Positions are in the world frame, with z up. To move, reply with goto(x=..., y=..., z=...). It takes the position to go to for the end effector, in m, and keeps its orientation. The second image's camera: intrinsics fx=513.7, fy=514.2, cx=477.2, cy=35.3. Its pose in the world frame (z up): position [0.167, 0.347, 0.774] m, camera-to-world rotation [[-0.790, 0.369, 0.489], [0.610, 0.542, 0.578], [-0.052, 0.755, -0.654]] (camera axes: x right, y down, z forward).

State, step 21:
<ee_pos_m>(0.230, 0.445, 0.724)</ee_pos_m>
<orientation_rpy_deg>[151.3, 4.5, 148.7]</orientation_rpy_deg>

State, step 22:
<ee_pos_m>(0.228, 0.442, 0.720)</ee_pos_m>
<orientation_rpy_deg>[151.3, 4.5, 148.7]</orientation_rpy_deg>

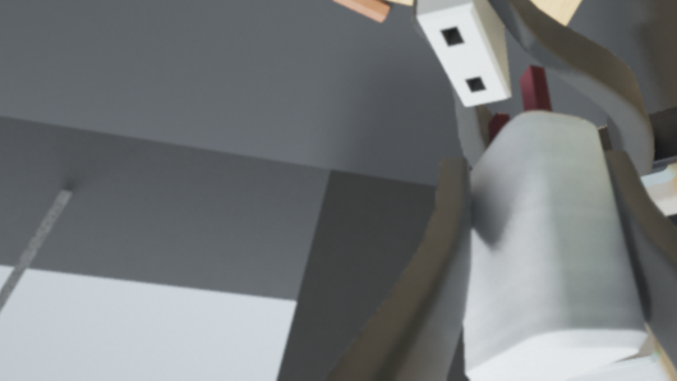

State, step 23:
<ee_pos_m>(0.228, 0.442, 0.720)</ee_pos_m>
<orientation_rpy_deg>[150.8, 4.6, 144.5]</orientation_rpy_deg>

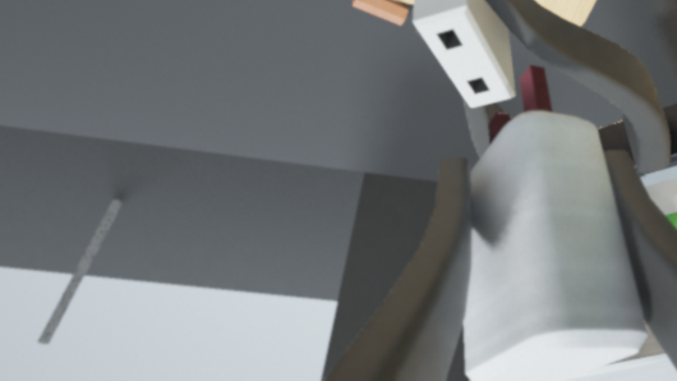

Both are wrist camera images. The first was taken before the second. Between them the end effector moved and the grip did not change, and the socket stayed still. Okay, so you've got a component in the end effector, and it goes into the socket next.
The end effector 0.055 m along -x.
goto(x=0.173, y=0.442, z=0.720)
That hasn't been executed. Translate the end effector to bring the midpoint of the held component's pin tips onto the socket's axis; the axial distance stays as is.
goto(x=0.238, y=0.434, z=0.721)
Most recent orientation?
[150.8, 4.6, 144.5]
